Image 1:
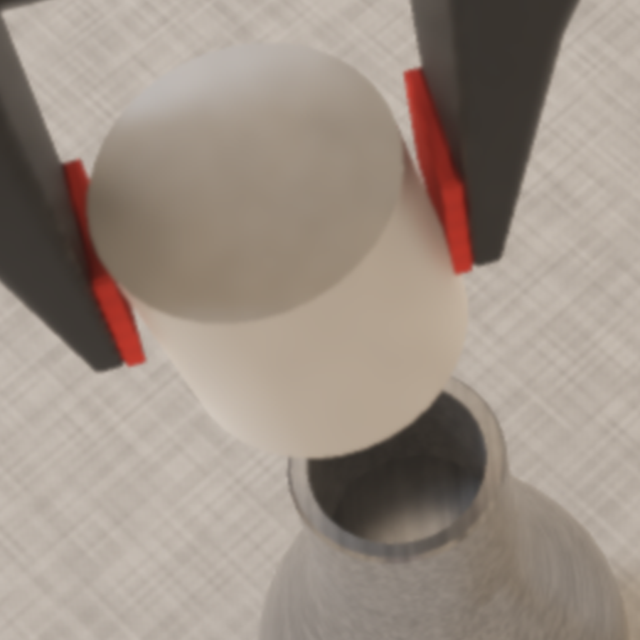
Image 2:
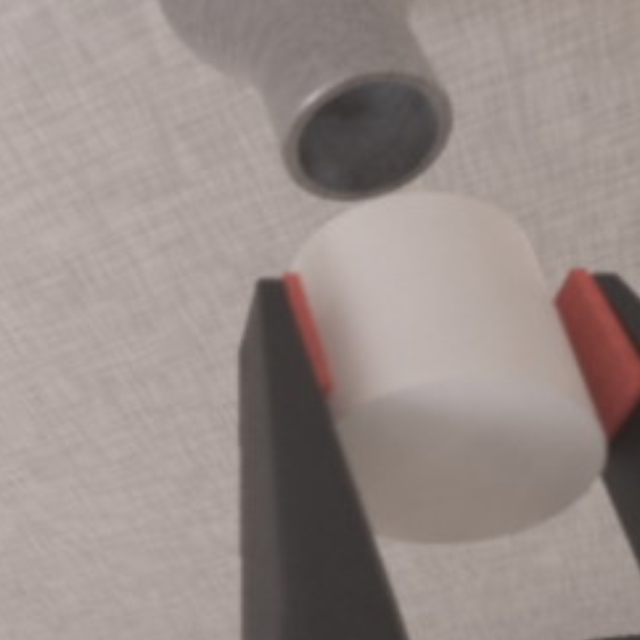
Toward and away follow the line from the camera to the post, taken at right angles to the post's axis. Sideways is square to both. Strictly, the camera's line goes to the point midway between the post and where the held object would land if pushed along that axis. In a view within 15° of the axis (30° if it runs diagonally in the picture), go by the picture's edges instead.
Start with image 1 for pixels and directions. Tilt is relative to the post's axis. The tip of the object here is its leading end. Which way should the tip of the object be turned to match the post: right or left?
Left

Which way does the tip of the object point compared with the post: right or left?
Right

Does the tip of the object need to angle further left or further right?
Further left

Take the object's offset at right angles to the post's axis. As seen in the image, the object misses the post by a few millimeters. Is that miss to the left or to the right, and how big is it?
To the left, 3 mm

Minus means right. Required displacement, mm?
-3 mm

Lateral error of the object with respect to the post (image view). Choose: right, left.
Left

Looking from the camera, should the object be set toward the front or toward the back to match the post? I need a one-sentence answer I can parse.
It should be set toward the front.

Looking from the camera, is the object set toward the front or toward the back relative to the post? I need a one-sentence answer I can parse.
It is set toward the back.
